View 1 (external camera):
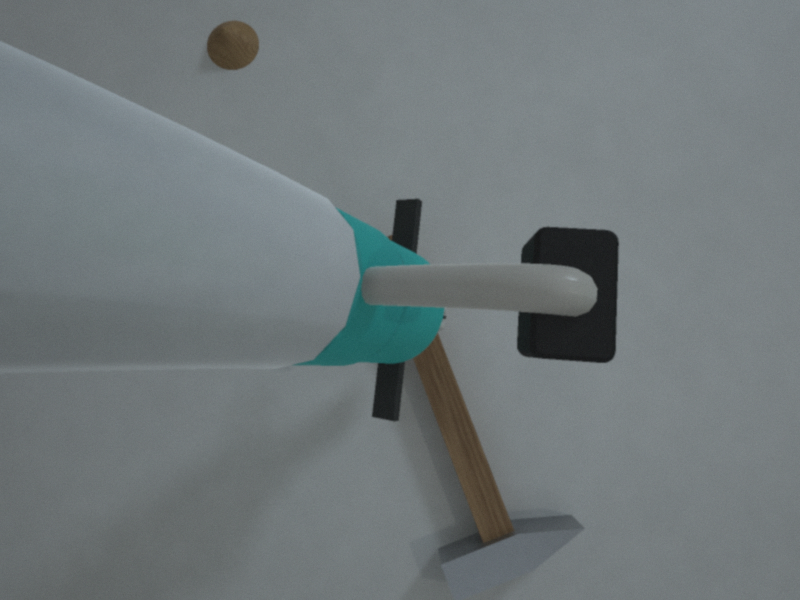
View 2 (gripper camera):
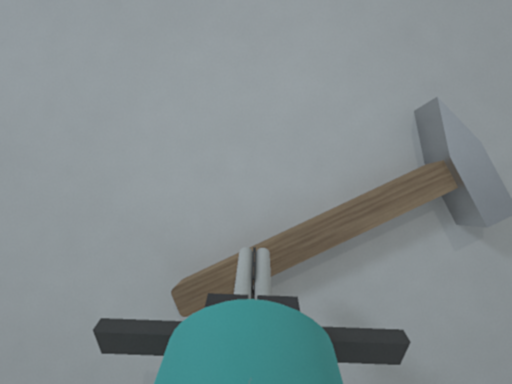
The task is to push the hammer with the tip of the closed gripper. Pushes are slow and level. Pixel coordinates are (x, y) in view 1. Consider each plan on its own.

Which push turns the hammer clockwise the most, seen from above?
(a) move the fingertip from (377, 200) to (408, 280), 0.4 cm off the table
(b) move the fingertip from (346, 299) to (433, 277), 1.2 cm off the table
(b)

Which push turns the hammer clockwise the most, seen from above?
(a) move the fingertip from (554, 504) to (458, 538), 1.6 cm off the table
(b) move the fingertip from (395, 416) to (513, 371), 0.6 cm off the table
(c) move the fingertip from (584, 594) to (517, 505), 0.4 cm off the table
(b)
